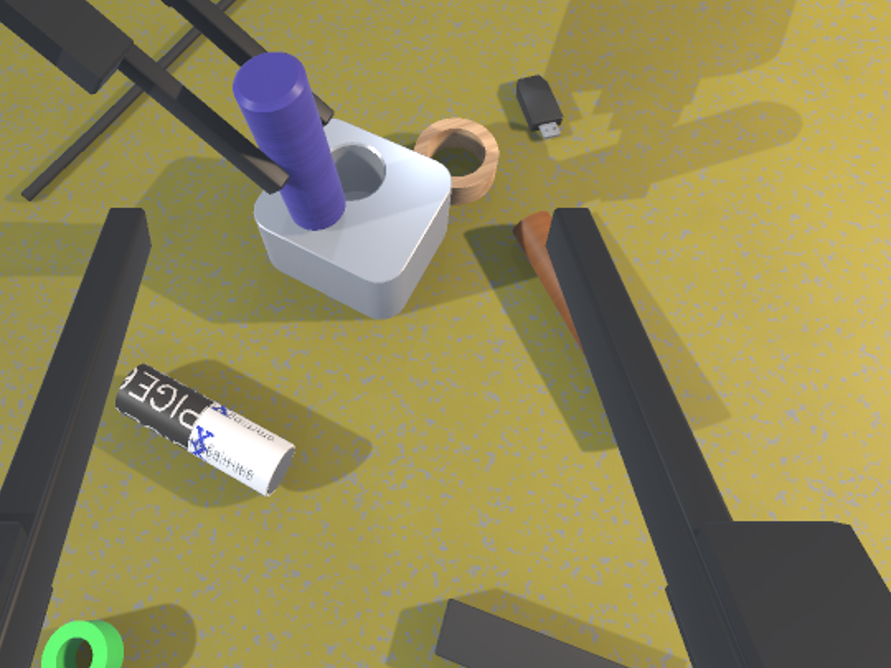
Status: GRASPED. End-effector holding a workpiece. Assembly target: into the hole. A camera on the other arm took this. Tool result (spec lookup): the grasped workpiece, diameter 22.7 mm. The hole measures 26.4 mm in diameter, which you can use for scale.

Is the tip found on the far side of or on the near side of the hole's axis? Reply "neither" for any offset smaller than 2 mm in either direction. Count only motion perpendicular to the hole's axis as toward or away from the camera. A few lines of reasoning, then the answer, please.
Tip at (318, 207), hole at (351, 171)
Gap along the axis ≈ 2.1 mm
Pushed straight in, it lands at (318, 209)
Its miss has a component of 33.4 px to the near side
Scale that way ≈ 2.13 px/mm
Offset = 33.4 / 2.13 = 15.7 mm
Answer: Near side

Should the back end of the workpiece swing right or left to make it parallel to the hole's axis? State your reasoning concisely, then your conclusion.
Tip at (318, 207)
50 mm back along its center line: (290, 136)
If it were straight, that would be at (303, 133)
The difference has a component of 13.0 px left
At about 2.99 px/mm, that's 13.0 / 2.99 = 4.3 mm
Its back end leans asin(4.3 / 50) = 5° that way, so its tip points right
Answer: Right

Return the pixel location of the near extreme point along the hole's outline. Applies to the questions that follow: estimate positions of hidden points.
(356, 198)

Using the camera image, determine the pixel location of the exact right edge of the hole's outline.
(383, 165)

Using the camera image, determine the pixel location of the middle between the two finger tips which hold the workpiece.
(303, 153)

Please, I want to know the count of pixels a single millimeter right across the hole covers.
2.5

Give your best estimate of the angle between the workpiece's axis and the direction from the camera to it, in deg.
31 degrees

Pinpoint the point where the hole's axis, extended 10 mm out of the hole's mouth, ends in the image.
(349, 157)

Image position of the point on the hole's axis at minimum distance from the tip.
(351, 168)
